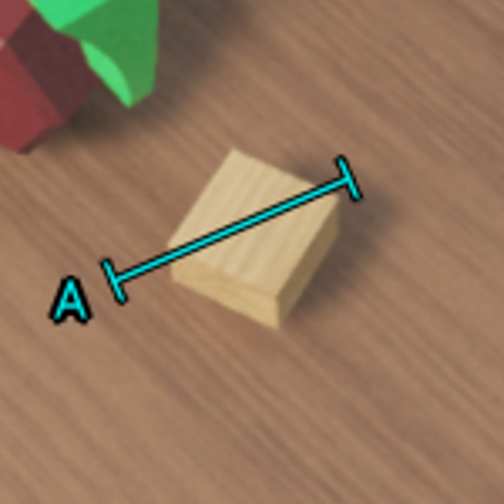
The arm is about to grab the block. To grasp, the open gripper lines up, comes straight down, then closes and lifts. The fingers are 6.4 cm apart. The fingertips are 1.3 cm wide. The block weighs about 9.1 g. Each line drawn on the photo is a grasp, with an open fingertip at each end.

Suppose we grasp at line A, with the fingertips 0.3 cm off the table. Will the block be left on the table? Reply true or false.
false
